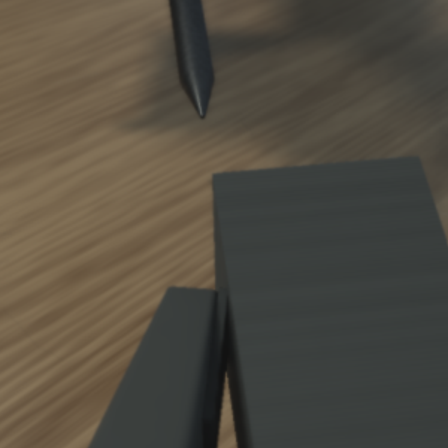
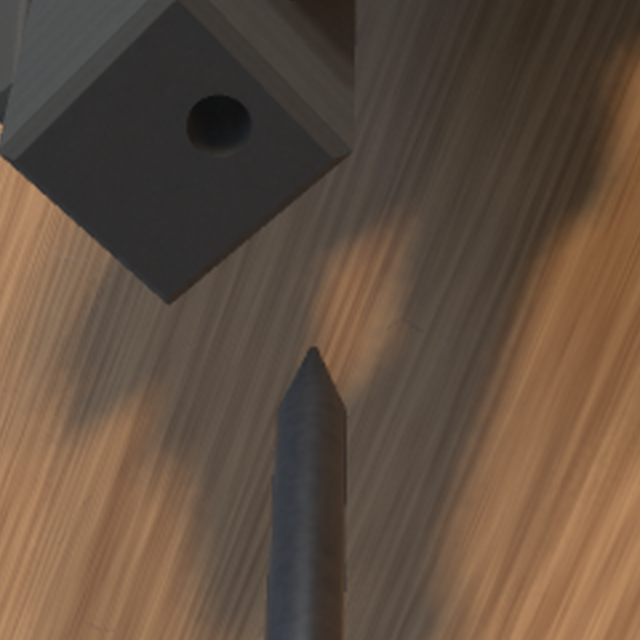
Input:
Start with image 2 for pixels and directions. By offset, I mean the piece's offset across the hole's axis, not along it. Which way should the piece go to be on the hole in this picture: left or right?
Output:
left
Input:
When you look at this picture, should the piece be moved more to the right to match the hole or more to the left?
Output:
left
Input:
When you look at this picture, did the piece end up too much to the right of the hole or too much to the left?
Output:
right
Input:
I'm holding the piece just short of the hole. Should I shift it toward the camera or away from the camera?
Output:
I should shift it toward the camera.
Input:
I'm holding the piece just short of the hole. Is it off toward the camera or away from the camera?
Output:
It's off away from the camera.
